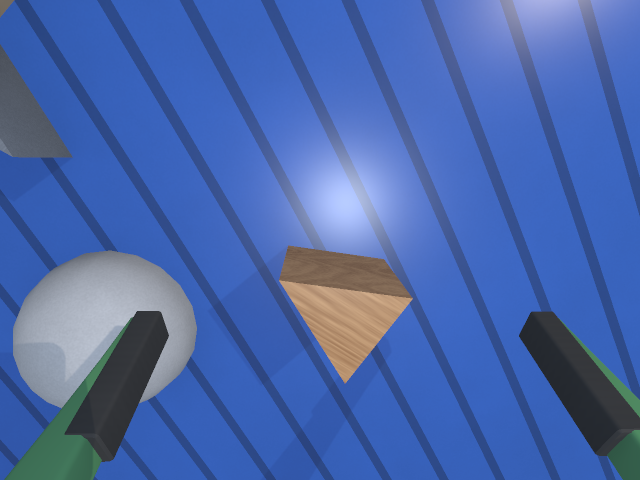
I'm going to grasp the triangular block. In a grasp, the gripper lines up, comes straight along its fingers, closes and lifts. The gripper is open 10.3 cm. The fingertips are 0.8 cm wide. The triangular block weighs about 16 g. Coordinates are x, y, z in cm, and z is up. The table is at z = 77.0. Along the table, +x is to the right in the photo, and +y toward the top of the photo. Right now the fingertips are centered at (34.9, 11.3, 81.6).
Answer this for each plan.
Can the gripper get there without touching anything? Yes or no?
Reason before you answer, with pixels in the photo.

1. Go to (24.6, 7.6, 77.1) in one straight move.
Path of the gripper's tip: (347, 323) to (97, 354)
Height above the table: 4.6 cm to 0.1 cm
After 3.6 cm, a finger hits the dome at (77, 345).
Answer: No
